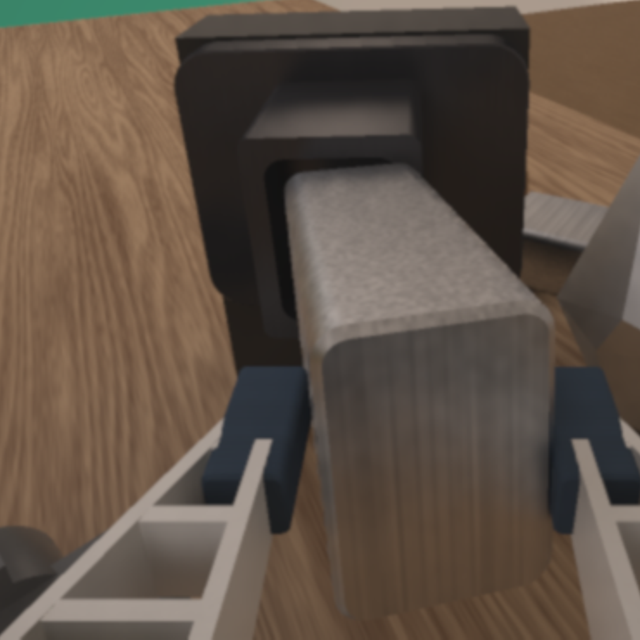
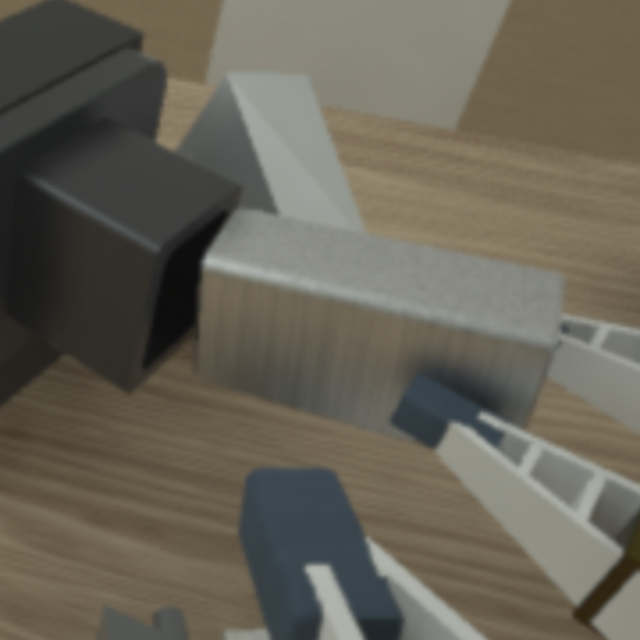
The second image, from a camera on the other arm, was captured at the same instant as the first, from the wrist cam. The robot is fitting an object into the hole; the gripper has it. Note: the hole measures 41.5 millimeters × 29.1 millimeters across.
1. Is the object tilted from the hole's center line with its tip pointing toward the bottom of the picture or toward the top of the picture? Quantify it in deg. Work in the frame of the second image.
Down, 16 degrees

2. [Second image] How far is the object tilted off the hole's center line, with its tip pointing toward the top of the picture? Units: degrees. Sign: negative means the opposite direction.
-16

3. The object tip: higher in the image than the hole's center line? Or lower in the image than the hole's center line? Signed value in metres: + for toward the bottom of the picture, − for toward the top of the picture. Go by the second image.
-0.003

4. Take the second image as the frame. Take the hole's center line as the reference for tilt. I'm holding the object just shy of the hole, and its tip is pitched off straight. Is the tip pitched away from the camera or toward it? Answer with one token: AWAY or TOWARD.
TOWARD

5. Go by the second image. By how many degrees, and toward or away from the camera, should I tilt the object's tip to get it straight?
3 degrees, away from the camera.

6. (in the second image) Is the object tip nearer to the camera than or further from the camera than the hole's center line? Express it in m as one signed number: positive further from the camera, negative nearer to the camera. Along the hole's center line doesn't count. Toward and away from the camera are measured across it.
0.004

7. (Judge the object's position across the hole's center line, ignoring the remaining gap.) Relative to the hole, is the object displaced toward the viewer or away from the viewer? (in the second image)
Away from the viewer

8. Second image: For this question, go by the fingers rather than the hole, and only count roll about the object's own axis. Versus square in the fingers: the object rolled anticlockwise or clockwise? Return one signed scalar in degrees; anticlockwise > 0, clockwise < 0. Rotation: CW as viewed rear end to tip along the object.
3

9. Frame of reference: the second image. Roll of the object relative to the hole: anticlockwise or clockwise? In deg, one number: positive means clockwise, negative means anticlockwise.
0
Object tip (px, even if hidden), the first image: (358, 257)
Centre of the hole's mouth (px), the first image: (337, 243)
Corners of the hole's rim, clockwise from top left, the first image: (261, 160), (397, 156), (405, 318), (283, 321)
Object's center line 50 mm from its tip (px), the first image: (401, 367)
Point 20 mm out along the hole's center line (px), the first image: (326, 291)
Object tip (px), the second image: (213, 294)
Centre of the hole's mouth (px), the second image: (184, 292)
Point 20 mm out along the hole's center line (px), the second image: (251, 330)
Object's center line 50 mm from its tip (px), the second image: (417, 344)
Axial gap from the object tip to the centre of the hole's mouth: 0.006 m
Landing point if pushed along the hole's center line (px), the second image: (194, 283)
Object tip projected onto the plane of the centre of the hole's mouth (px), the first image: (360, 245)
